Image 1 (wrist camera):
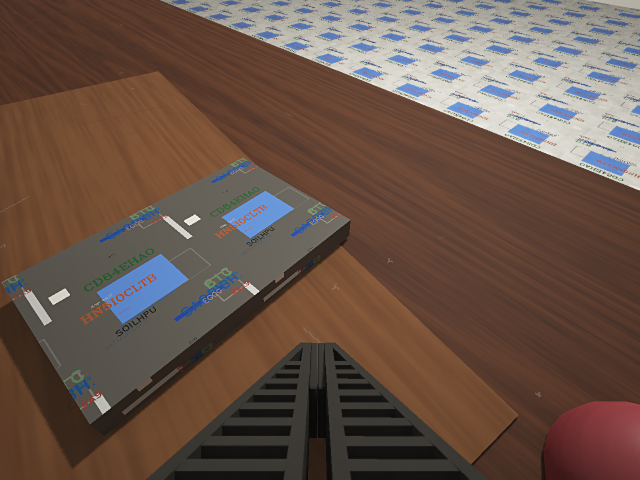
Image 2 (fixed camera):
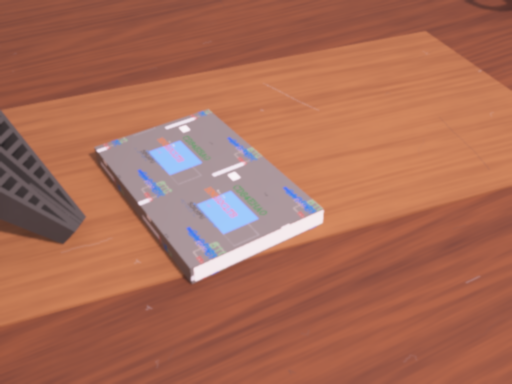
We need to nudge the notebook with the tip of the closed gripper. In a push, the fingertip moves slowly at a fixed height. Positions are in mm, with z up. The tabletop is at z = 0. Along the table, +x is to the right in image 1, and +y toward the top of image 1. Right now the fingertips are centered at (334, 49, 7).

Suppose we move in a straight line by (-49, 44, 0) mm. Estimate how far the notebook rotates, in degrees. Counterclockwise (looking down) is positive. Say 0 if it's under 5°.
0
